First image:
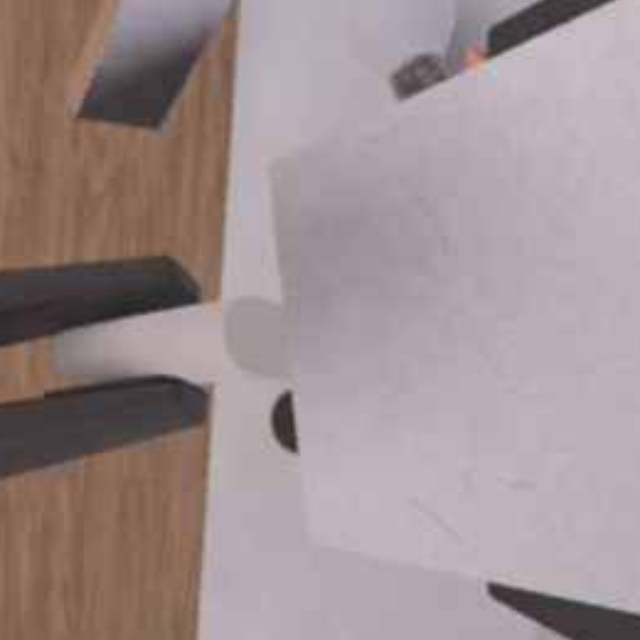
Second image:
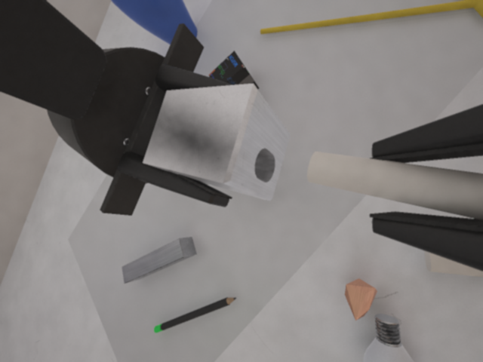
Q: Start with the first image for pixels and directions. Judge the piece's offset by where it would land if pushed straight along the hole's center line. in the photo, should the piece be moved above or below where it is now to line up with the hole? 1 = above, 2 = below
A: 1
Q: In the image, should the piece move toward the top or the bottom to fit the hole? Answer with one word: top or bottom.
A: top
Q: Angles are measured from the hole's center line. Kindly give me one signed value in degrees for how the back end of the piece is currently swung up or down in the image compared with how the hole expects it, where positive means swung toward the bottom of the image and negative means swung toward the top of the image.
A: -2°
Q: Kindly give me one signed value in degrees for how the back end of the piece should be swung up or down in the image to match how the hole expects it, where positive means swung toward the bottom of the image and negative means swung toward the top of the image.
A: +2°
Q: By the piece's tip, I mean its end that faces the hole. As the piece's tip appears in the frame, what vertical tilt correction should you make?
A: Tip tilted up
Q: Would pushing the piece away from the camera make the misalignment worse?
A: No
